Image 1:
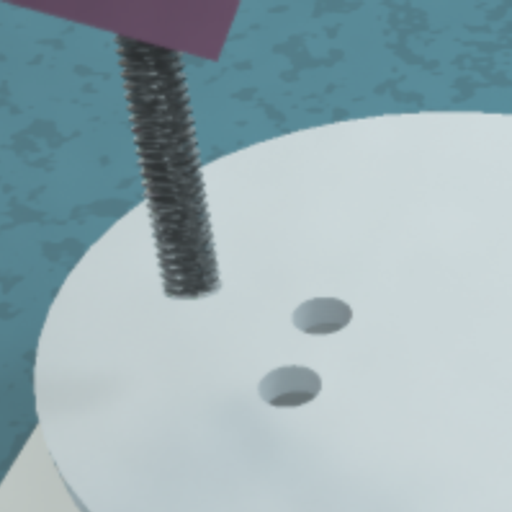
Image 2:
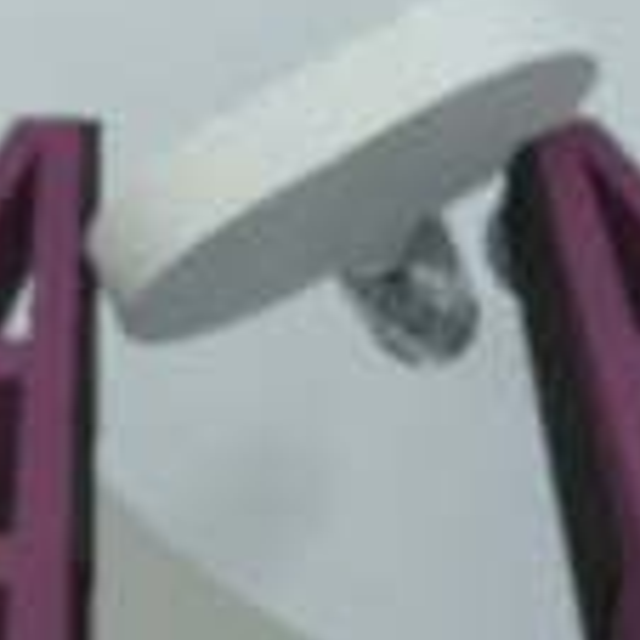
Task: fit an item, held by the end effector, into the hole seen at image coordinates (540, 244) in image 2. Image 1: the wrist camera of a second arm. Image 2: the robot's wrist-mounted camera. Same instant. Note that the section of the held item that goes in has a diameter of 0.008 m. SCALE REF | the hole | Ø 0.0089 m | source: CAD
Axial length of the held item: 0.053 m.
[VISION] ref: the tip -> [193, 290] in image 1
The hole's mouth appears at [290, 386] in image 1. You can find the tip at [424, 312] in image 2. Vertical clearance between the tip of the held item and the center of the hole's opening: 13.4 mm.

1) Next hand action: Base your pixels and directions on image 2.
Swing the item's back end 12.3 degrees right and 12.9 degrees down in the image, pivoting on its tip. Shift the item 1.09 cm right and 0.43 cm up in the image. Then guide it straight in.
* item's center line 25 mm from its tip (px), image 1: [156, 89]
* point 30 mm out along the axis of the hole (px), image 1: [252, 194]
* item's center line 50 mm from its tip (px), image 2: [325, 129]
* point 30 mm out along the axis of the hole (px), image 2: [624, 254]
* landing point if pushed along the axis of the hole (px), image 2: [401, 302]
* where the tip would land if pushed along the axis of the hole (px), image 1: [213, 369]
